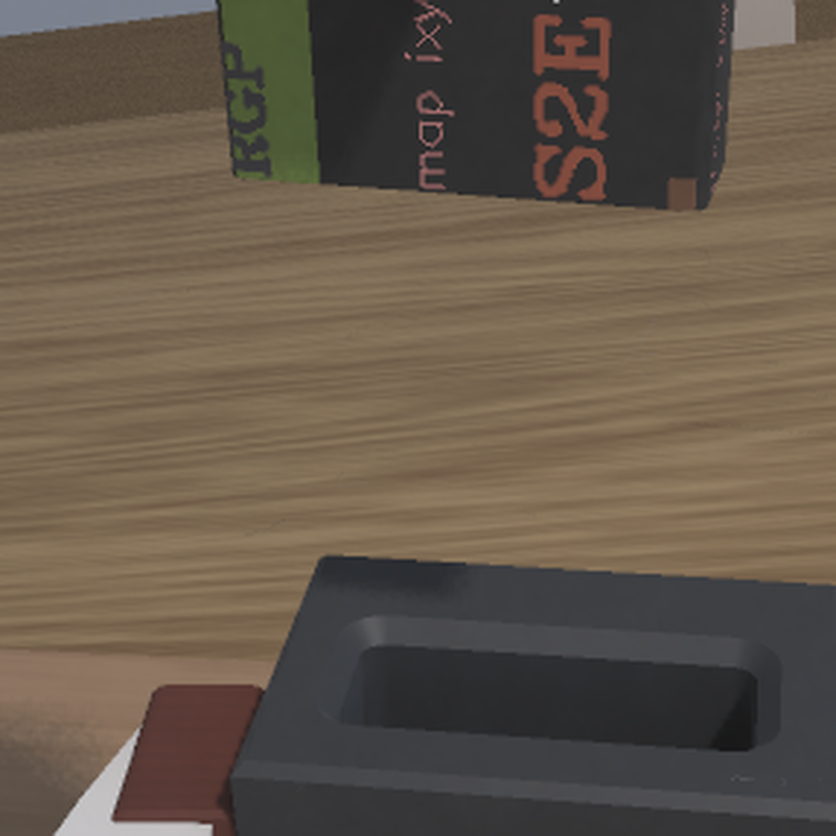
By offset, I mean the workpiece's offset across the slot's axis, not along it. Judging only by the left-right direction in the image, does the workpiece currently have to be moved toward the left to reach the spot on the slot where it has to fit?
No
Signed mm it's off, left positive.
5.1 mm
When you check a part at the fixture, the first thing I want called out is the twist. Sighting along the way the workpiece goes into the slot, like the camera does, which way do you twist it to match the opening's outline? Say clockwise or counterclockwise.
counterclockwise
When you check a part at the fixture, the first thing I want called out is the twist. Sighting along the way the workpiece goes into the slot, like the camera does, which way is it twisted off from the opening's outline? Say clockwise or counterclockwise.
clockwise
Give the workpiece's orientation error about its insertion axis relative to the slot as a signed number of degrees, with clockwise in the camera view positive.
6°
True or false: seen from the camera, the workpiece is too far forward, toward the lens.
True
